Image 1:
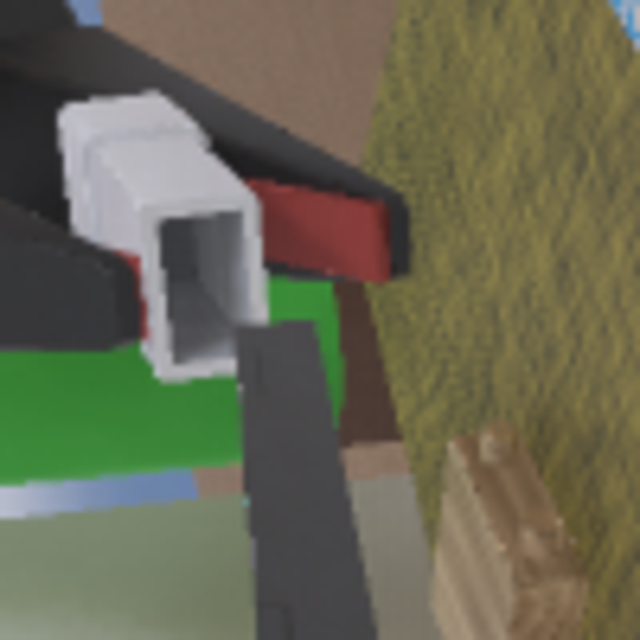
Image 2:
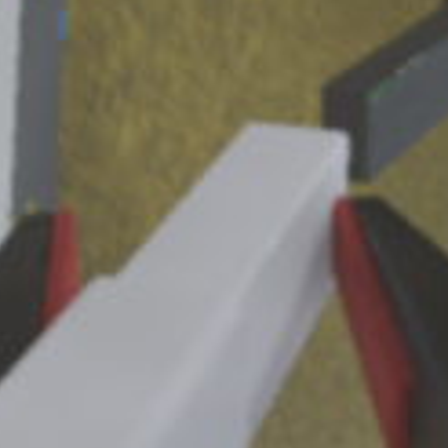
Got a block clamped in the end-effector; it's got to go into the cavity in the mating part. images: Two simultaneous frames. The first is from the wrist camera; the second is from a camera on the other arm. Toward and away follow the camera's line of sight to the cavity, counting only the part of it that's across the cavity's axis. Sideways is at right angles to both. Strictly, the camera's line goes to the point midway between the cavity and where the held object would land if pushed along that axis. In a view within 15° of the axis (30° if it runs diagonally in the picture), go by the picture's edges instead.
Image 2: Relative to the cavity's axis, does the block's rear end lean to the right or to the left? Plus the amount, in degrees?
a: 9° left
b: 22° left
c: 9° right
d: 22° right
c

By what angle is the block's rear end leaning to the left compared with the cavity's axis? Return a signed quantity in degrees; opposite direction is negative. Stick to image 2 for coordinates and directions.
-9

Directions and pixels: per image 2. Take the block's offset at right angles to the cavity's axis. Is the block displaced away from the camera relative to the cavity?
Yes

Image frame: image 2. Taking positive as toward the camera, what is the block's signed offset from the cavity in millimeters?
-4.5 mm
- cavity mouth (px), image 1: [207, 288]
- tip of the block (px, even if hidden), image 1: [277, 391]
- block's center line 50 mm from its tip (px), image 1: [305, 596]
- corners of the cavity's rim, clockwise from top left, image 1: [156, 220], [242, 209], [256, 354], [172, 365]
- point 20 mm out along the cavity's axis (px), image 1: [238, 328]
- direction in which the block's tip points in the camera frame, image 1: [-0.06, -0.50, 0.87]
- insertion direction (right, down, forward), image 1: [-0.20, -0.43, 0.88]
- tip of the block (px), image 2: [342, 137]
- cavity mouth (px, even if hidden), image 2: [295, 199]
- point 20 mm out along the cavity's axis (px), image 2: [335, 139]
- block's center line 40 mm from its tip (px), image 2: [432, 68]
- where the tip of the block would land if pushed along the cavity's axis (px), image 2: [282, 227]
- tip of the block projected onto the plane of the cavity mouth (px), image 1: [226, 323]
